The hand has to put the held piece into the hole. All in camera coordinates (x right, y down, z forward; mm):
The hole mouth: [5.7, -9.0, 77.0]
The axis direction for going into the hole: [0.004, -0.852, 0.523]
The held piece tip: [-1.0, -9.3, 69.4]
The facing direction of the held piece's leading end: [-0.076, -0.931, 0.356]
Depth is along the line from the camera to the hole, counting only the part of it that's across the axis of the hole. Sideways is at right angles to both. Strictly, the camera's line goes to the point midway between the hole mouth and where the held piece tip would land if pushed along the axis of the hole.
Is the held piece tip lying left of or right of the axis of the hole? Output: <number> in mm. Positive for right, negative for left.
-6.5
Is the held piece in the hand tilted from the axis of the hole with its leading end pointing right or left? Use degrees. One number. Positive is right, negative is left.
-4
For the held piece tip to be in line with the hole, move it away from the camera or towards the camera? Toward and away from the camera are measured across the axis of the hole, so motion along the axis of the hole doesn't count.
Away
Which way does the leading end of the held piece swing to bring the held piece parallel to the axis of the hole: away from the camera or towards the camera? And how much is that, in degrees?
11 degrees away
